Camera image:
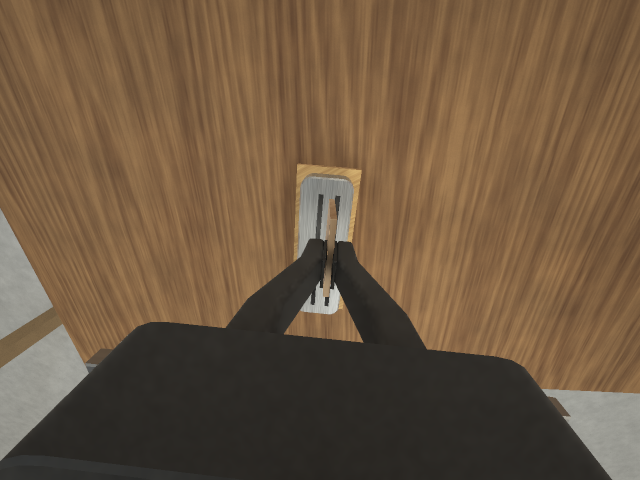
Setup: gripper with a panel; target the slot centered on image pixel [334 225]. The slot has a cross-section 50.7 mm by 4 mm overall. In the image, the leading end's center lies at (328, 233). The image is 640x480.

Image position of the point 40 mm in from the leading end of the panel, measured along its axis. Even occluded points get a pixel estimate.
(329, 259)
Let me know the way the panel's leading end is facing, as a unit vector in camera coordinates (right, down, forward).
[0.02, -0.40, 0.91]
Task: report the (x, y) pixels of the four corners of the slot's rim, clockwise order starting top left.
(335, 195), (340, 196), (334, 251), (329, 251)
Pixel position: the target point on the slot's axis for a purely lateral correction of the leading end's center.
(334, 241)
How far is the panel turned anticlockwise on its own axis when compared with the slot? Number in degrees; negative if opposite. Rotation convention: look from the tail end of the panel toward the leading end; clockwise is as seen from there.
0.0
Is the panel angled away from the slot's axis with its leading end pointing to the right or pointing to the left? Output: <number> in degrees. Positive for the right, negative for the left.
-2.7
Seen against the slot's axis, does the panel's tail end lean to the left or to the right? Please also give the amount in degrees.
Right, 2.7°
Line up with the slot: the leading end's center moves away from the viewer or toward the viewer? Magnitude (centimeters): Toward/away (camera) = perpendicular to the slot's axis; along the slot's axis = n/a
Away, 0.60 cm
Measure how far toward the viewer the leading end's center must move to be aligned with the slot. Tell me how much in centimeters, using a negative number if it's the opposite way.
-0.60
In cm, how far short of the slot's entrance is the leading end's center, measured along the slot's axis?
3.40 cm
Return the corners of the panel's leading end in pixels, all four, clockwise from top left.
(329, 198), (334, 199), (328, 264), (323, 263)
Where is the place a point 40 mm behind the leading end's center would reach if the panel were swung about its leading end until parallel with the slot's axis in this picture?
(326, 259)
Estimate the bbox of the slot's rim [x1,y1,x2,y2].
[329, 195, 340, 251]
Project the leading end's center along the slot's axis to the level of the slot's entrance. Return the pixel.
(329, 218)
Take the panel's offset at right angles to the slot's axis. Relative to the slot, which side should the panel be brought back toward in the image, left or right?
Right
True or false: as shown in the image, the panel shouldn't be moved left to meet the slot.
True
